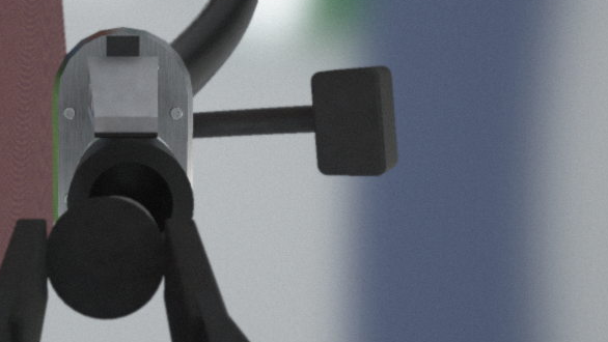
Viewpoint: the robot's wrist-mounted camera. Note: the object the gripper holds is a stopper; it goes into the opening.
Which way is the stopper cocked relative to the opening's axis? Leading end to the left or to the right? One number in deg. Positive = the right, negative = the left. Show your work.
Leading end at [114, 240]
20 mm back along its center line: [108, 251]
If it were straight, that would be at [114, 265]
The difference has a component of 6.1 px to the left
At about 5.0 px/mm, that's 6.1 / 5.0 = 1.2 mm
Its back end leans asin(1.2 / 20) = 3° that way, so its leading end points to the right
Final answer: 3

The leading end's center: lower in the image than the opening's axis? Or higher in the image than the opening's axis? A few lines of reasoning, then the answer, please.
Leading end at [114, 240], opening at [130, 204]
Gap along the axis ≈ 17.3 mm
Pushed straight in, it lands at [114, 222]
Its miss has a component of 18.2 px toward the bottom of the picture
Scale that way ≈ 3.88 px/mm
Offset = 18.2 / 3.88 = 4.7 mm
Final answer: lower

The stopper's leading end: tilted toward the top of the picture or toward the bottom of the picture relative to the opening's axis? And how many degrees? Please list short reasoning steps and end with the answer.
Leading end at [114, 240]
20 mm back along its center line: [108, 251]
If it were straight, that would be at [114, 265]
The difference has a component of 13.9 px toward the top of the picture
At about 4.91 px/mm, that's 13.9 / 4.91 = 2.8 mm
Its back end leans asin(2.8 / 20) = 8° that way, so its leading end points toward the bottom of the picture
Final answer: down, 8 degrees

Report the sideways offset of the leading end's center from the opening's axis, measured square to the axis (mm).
6.1 mm
